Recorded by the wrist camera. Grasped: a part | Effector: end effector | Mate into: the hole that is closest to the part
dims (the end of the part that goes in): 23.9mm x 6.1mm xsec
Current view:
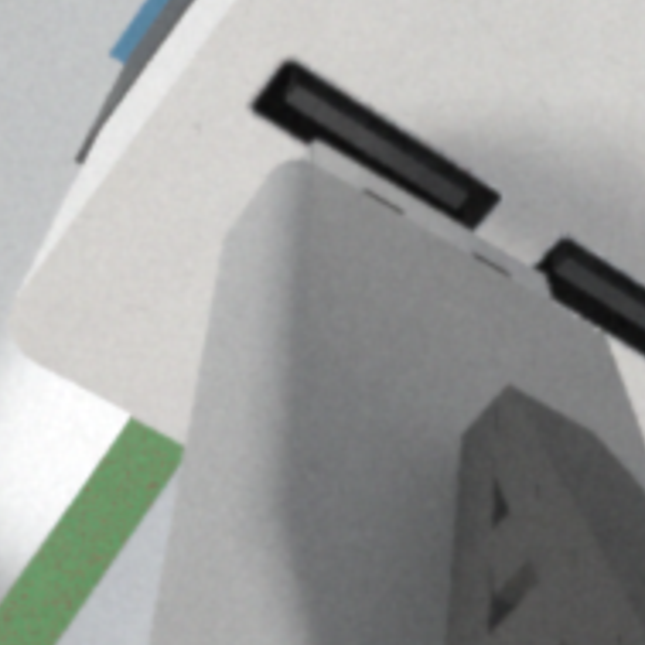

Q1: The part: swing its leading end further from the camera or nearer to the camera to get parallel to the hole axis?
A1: Nearer
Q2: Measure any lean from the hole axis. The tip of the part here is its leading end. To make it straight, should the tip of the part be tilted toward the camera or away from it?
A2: The tip should be tilted 4.1° toward the camera.
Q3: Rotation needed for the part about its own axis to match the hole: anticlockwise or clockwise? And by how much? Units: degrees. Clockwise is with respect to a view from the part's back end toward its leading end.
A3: Clockwise, 1.4°
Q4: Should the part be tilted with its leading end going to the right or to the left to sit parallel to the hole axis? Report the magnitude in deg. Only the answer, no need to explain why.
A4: Right, 3.3°
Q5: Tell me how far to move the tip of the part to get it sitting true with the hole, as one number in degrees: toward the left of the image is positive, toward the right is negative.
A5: -3.3°
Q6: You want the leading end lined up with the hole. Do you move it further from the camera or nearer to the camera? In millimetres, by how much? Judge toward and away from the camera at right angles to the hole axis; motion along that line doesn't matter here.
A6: Nearer, 3 mm
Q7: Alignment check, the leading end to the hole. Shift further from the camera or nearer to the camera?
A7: Nearer
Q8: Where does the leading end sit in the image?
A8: x=413, y=236
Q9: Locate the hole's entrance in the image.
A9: x=378, y=152
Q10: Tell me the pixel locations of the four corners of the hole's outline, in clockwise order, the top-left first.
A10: x=287, y=55, x=505, y=195, x=463, y=244, x=246, y=108
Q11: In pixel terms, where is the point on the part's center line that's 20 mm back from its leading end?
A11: x=431, y=384
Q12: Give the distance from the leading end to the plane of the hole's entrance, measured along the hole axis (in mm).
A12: 10 mm
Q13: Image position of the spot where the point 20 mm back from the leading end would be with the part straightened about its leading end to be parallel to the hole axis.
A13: x=413, y=401
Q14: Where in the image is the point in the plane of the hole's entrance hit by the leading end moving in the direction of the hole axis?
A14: x=413, y=177
